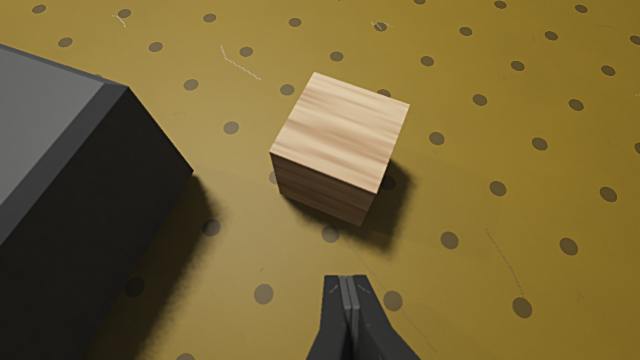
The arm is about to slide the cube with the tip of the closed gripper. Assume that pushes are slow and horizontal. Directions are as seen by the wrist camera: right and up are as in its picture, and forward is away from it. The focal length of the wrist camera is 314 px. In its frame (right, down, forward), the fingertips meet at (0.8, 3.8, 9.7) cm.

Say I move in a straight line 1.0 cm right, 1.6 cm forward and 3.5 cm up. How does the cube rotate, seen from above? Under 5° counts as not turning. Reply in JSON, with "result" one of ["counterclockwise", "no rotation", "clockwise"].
{"result": "counterclockwise"}
